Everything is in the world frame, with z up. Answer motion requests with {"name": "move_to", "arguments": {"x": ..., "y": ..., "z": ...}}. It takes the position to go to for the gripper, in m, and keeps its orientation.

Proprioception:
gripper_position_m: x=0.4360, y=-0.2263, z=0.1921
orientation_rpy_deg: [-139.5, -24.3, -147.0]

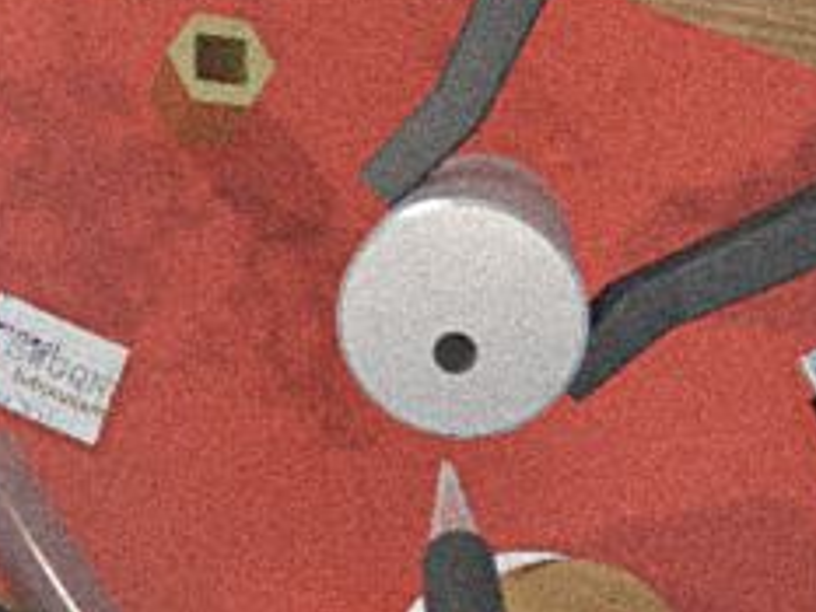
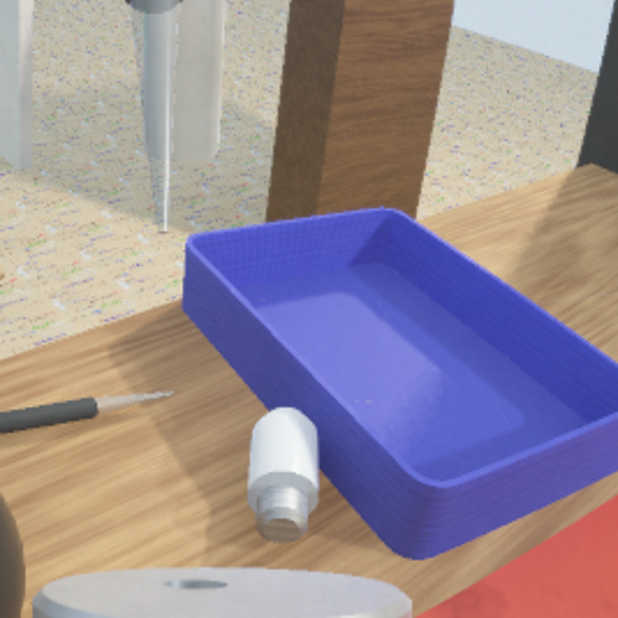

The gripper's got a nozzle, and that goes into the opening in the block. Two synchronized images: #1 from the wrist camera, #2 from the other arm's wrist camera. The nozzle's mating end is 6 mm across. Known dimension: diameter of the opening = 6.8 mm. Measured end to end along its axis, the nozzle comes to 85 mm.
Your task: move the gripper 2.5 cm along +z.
{"name": "move_to", "arguments": {"x": 0.4360, "y": -0.2263, "z": 0.2171}}
